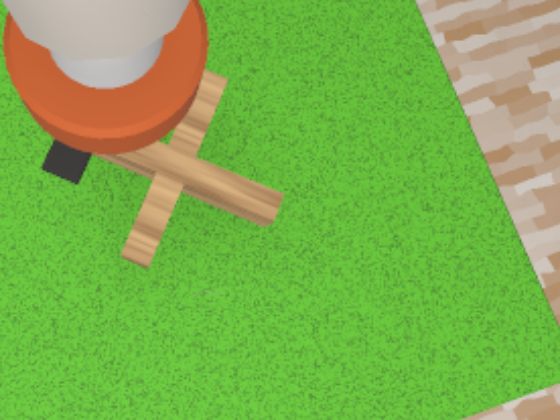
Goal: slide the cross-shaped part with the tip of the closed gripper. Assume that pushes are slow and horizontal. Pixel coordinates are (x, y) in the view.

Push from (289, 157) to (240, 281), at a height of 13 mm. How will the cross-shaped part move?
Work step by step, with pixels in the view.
In the view, it goes mostly down.
The center of mass is at (174, 169).
The push's line passes right of the center of mass.
Pushing down, right of the center of mass, turns it clockwise.
Answer: It slides, and turns clockwise by about 40° (seen from above).
